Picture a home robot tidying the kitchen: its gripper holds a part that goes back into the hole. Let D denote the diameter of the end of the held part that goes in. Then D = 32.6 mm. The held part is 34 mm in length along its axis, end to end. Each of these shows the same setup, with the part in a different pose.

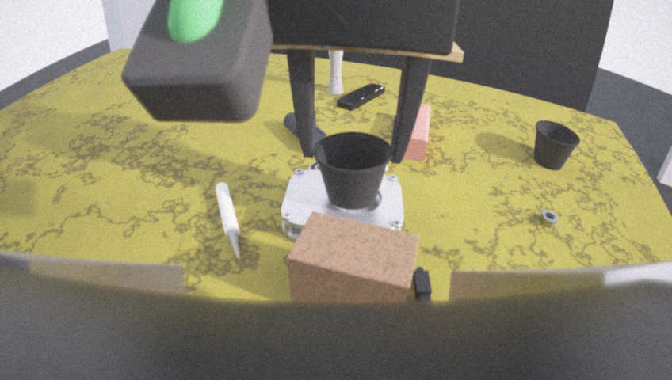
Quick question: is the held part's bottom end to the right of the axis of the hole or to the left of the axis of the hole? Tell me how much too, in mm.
2.4 mm left
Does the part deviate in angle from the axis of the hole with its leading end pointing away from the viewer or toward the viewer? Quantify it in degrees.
1.4 degrees toward
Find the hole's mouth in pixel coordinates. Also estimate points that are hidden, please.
[355, 196]
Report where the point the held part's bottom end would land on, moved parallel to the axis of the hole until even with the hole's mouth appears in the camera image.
[351, 197]
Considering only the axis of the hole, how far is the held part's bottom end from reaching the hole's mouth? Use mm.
2.8 mm

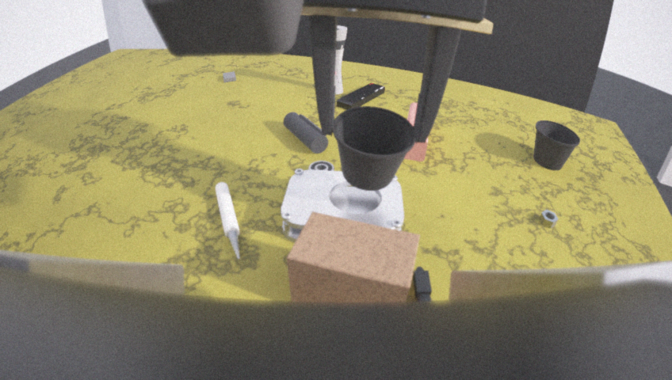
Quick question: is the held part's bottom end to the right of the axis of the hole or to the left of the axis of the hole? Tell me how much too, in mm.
6.6 mm right
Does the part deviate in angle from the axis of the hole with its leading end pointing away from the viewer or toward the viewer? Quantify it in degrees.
7.7 degrees away
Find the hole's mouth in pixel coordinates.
[355, 196]
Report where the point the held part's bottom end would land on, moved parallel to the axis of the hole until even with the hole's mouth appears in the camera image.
[365, 197]
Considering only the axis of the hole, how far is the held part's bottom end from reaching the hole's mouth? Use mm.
20.7 mm

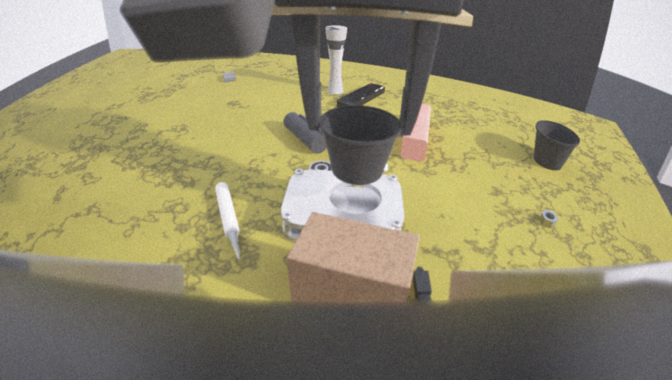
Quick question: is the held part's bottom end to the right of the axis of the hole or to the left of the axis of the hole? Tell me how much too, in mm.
0.0 mm
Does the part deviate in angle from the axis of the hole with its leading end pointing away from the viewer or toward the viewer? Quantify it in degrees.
0.0 degrees
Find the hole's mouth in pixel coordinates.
[355, 196]
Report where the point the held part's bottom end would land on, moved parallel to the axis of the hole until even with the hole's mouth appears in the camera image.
[355, 196]
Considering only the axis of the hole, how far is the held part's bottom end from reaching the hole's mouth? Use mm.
21.2 mm

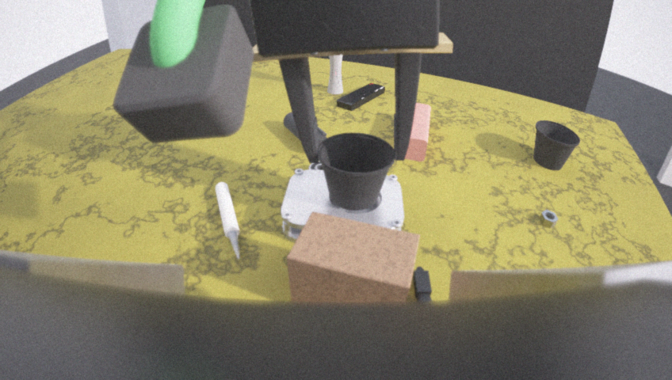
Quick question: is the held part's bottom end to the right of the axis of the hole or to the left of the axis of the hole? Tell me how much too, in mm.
1.4 mm left
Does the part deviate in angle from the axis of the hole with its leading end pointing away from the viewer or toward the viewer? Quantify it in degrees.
0.1 degrees away
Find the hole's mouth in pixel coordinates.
[355, 196]
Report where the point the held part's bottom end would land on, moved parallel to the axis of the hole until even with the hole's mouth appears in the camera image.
[353, 195]
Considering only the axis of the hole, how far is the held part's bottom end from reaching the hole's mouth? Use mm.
0.7 mm

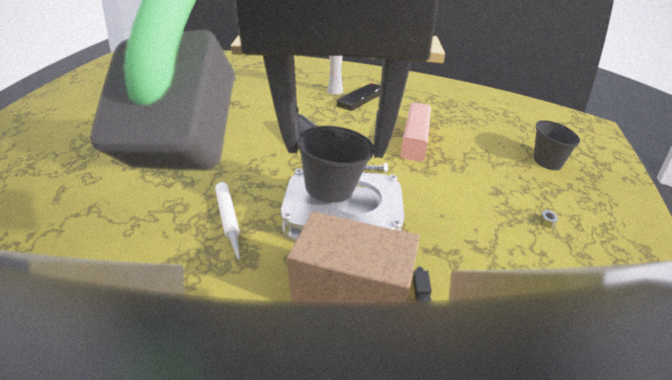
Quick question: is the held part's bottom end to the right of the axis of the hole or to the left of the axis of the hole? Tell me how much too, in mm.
17.9 mm left
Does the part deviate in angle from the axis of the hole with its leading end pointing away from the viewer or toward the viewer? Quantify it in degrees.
2.0 degrees toward
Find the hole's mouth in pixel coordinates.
[355, 196]
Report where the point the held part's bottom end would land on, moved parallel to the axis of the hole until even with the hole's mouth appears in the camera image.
[329, 192]
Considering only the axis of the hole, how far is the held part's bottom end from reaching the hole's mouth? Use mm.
4.5 mm

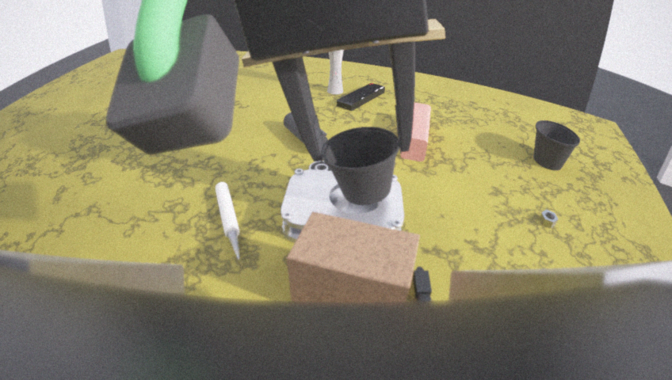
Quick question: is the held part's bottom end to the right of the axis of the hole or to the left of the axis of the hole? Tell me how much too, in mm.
7.2 mm right
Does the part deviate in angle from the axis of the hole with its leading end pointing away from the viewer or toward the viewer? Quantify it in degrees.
1.7 degrees away
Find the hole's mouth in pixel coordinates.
[355, 196]
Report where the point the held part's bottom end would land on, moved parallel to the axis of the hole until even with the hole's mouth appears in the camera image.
[366, 194]
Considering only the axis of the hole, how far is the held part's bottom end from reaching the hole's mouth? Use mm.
4.6 mm

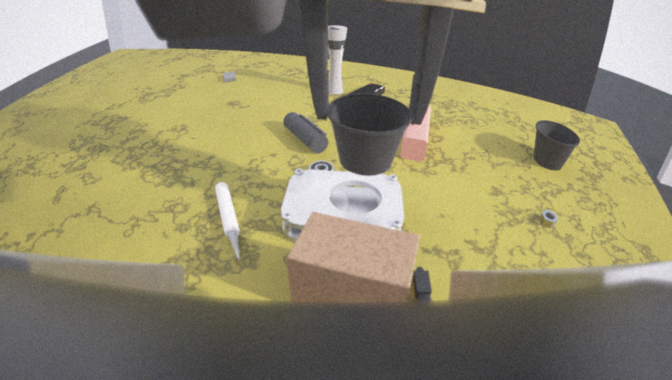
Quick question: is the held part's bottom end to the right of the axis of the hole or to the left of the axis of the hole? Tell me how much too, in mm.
4.6 mm right
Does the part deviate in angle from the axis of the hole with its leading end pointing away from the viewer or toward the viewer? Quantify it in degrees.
2.2 degrees away
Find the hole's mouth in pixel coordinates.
[355, 196]
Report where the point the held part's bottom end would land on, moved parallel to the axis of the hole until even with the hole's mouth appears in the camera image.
[362, 197]
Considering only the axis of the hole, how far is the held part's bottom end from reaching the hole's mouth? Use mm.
29.9 mm

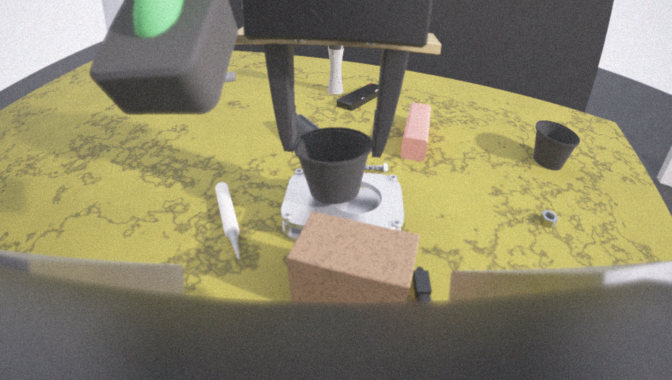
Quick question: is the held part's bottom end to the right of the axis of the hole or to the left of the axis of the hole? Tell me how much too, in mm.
14.0 mm left
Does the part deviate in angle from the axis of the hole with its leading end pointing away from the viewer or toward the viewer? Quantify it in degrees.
3.1 degrees toward
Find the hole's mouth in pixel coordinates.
[355, 196]
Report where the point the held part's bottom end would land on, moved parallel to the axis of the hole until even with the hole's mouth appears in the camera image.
[334, 196]
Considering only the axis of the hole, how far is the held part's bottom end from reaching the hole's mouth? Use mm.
5.6 mm
